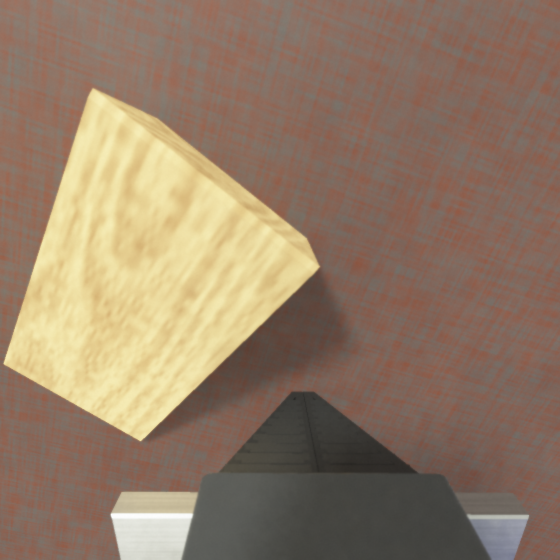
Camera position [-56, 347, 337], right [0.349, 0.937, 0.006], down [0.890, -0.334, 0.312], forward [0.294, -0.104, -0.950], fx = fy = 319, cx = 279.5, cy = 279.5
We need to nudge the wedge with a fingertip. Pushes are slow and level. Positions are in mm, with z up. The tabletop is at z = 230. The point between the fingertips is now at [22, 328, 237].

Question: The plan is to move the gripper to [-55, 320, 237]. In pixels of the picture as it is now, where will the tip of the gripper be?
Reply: [196, 211]

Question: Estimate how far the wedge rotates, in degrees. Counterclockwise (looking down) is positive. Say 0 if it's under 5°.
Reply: 39

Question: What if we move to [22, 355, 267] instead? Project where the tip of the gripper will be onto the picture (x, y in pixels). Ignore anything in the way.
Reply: [404, 440]

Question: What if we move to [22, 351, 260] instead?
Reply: [380, 426]
